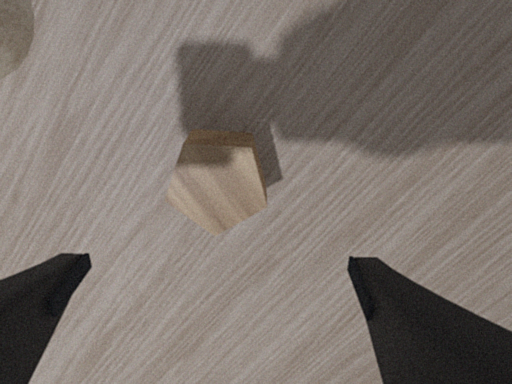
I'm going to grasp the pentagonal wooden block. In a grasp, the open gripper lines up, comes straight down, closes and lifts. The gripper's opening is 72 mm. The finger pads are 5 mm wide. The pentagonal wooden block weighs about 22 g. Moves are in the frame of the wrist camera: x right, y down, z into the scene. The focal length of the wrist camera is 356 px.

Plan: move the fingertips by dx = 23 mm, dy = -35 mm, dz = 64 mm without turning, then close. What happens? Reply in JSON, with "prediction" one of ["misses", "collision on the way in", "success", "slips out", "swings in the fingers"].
{"prediction": "collision on the way in"}

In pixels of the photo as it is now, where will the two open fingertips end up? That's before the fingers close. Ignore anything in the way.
(205, 157) and (361, 159)

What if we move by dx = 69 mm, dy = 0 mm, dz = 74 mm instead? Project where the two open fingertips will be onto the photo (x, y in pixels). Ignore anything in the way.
(303, 230) and (450, 232)

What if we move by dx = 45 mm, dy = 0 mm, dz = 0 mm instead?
(251, 259) and (507, 262)
